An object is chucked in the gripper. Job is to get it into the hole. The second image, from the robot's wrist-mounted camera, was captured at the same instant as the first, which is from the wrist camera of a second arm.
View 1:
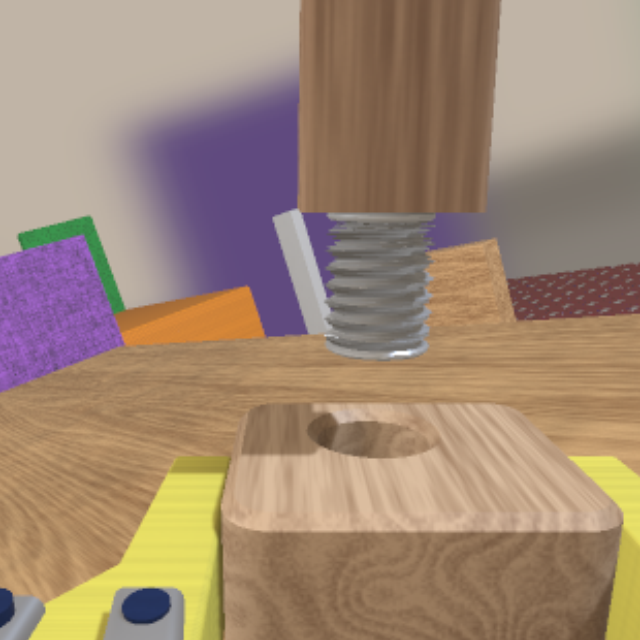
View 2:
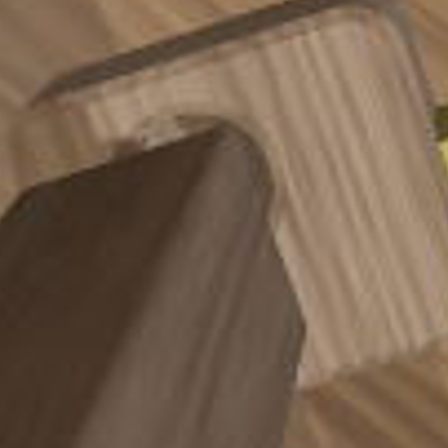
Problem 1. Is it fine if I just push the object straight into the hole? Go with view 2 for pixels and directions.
Yes. It's lined up and straight, so slide it straight in.
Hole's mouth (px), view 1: (373, 431)
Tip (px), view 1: (376, 348)
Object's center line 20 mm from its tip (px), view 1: (381, 213)
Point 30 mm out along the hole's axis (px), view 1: (380, 237)
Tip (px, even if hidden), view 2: (185, 218)
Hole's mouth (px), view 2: (198, 190)
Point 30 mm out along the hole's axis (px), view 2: (167, 257)
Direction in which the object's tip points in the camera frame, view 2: [0.00, -0.29, 0.96]
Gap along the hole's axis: 13.4 mm
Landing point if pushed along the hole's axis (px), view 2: (198, 190)
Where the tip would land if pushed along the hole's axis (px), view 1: (373, 431)
